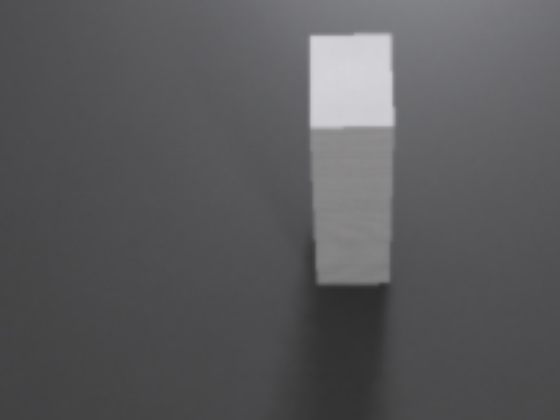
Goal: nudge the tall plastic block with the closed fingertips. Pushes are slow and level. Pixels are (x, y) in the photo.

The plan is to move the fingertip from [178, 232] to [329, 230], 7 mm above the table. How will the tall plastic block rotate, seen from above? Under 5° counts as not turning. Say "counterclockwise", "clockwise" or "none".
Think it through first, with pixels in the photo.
In the photo, it goes mostly right.
The center of mass is at [351, 166]. Projected to the push's height, it's at [352, 230].
The push's line passes through the center of mass.
Pushing right, through the center of mass, slides it with almost no turn.
Answer: none
